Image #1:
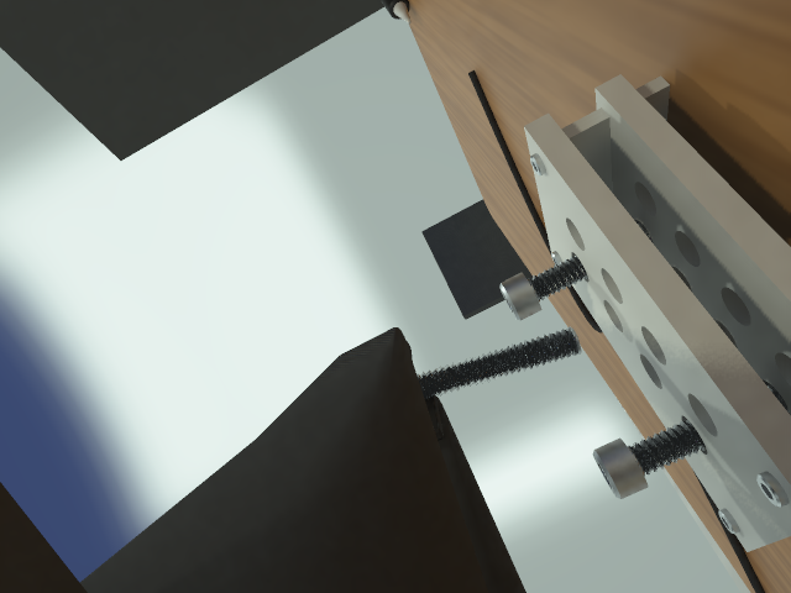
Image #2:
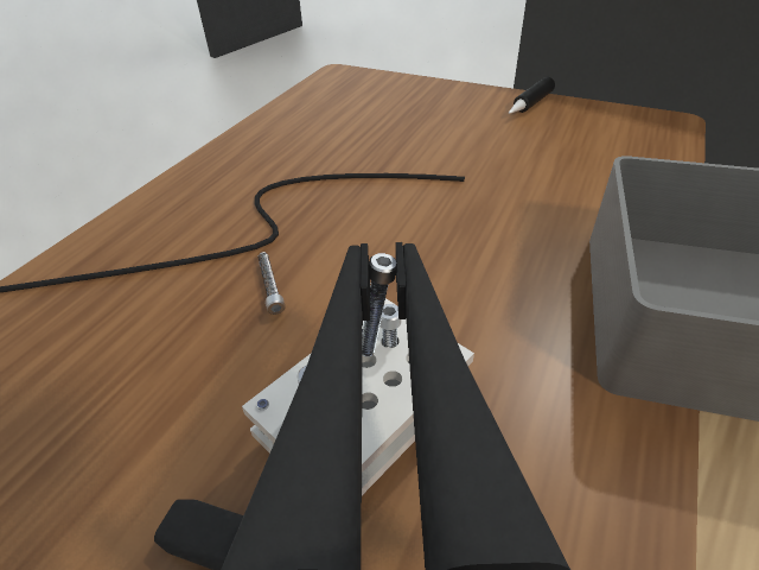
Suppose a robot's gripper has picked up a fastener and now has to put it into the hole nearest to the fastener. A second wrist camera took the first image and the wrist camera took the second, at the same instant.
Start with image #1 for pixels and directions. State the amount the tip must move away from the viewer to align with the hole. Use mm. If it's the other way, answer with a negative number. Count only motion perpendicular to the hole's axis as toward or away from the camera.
2.9
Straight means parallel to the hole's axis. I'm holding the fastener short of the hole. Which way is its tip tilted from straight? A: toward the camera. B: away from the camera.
B
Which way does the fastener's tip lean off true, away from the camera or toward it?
Away
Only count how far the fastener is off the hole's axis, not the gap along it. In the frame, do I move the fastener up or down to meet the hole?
up
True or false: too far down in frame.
True
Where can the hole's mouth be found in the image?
(613, 315)
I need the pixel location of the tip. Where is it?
(576, 340)
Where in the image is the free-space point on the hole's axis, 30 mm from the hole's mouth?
(480, 380)
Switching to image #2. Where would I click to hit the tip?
(366, 351)
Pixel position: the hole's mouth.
(367, 360)
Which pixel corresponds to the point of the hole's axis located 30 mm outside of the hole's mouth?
(363, 305)
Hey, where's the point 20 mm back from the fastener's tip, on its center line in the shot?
(373, 313)
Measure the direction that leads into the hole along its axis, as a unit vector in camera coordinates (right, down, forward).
[0.03, 0.74, 0.67]
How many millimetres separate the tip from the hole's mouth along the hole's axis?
9.2 mm
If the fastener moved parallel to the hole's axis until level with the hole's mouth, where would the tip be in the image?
(367, 366)
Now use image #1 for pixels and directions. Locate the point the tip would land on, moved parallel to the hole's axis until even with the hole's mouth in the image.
(618, 319)
